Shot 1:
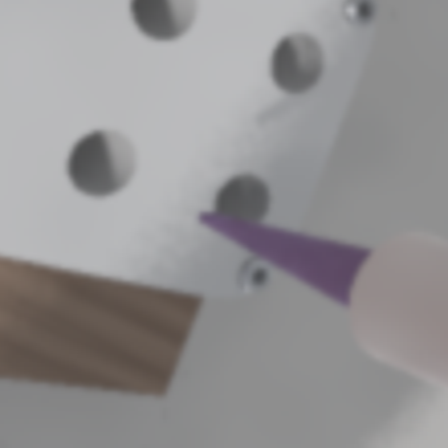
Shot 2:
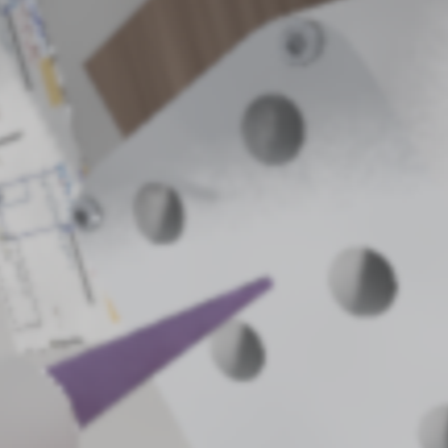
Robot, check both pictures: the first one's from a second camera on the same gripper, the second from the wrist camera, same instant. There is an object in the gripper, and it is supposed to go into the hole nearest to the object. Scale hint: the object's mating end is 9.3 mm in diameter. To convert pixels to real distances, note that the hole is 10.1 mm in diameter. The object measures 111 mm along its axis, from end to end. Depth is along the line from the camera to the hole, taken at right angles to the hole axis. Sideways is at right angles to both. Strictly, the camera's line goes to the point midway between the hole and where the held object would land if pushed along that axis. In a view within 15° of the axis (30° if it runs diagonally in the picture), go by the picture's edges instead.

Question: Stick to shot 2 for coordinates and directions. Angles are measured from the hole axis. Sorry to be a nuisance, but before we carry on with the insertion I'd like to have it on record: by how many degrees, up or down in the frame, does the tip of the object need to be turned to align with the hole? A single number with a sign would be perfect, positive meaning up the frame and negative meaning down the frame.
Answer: -3°
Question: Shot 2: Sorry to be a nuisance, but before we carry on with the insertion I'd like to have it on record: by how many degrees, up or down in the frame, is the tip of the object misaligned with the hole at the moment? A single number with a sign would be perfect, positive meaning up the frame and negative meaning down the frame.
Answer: +3°
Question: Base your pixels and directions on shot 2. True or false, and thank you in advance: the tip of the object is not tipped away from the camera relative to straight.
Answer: True
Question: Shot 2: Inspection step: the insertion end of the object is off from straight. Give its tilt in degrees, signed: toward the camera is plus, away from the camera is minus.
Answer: 3°
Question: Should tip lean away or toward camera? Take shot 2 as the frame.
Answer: away
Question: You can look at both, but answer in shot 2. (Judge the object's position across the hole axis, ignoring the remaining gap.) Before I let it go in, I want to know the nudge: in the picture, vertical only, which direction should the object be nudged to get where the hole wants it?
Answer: Down
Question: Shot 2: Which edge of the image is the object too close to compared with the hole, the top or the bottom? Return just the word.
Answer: top
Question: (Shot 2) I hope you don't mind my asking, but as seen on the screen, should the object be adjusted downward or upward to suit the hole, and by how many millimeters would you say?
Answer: Downward, 5.4 mm
